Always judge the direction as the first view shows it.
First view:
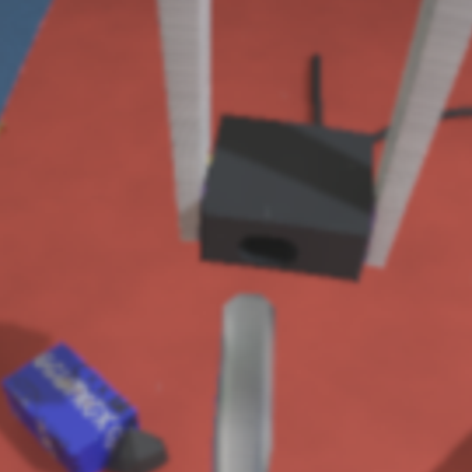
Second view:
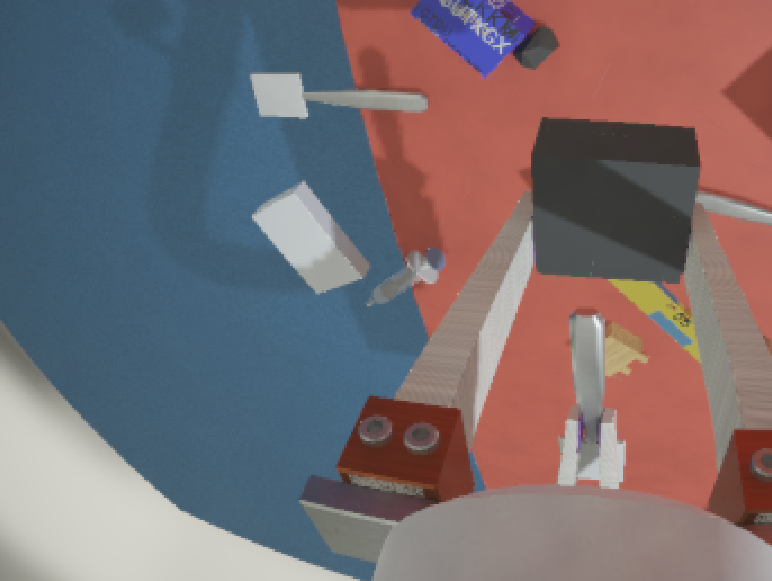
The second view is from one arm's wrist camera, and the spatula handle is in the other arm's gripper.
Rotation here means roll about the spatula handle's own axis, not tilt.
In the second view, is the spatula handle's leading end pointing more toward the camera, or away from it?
Toward
